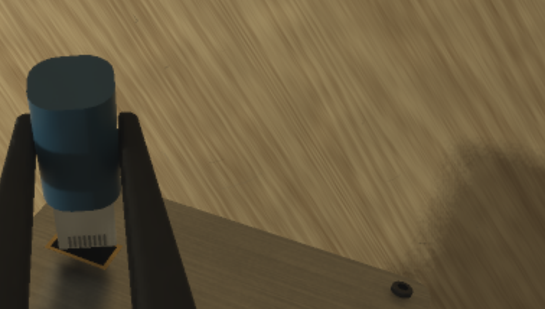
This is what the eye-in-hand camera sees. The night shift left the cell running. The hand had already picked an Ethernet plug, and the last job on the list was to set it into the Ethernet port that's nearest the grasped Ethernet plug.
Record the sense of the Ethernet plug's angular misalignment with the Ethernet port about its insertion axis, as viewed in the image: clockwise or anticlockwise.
anticlockwise

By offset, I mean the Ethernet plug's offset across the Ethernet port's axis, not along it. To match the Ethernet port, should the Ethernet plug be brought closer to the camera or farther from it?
Farther

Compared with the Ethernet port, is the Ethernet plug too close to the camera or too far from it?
Too close

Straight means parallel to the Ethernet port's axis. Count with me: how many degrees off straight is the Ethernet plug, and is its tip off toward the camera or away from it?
13 degrees, away from the camera.

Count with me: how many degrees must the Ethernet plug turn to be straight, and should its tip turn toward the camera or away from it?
13 degrees, toward the camera.

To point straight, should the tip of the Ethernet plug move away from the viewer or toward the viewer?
toward

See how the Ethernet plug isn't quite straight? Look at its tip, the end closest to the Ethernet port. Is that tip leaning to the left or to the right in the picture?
Right
